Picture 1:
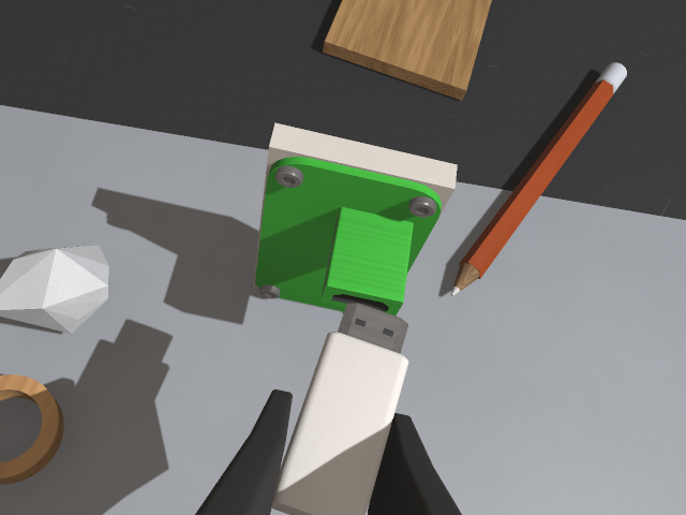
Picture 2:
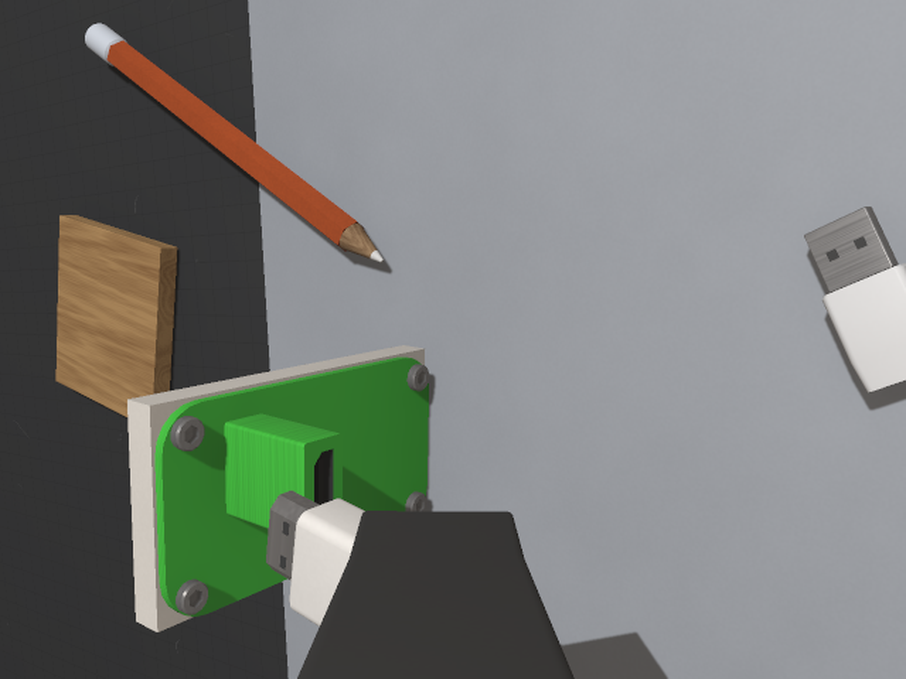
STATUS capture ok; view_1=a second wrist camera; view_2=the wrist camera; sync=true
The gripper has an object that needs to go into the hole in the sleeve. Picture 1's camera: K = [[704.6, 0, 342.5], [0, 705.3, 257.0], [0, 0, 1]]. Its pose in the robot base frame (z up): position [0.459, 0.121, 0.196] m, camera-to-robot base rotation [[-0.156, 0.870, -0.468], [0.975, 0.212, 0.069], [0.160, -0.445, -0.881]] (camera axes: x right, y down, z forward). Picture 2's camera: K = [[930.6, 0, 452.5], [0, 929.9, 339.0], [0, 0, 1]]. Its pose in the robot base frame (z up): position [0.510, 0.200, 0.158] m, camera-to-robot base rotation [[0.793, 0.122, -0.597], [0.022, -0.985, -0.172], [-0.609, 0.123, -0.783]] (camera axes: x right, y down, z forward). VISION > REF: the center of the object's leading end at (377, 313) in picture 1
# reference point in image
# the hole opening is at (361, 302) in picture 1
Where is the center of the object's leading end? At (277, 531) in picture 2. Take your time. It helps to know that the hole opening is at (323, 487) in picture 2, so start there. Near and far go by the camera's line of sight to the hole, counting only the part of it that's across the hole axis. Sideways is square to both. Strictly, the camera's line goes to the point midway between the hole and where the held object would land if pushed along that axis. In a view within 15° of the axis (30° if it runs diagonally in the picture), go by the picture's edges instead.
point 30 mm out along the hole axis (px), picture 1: (342, 417)
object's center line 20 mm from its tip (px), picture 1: (350, 399)
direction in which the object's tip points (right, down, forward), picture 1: [0.30, -0.83, 0.47]
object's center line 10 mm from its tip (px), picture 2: (319, 555)
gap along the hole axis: 13 mm
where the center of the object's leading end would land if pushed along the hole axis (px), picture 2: (228, 513)
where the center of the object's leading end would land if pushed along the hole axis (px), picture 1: (385, 262)
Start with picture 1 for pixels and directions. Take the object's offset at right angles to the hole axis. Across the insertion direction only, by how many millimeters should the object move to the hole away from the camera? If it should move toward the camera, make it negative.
+23 mm
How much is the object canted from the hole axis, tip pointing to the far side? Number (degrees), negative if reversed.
+1
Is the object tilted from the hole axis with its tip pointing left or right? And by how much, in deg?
right, 8 degrees
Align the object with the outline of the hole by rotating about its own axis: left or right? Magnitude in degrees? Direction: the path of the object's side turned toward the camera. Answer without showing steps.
right, 1 degree
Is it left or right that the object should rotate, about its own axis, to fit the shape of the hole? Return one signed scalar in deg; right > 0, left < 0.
+1
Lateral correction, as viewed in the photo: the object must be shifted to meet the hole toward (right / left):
Left
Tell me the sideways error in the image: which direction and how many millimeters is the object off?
Right, 4 mm
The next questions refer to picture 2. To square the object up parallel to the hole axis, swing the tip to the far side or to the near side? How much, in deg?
far side, 4 degrees
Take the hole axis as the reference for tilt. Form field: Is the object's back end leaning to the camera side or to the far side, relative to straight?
The back end leans 4° to the far side.
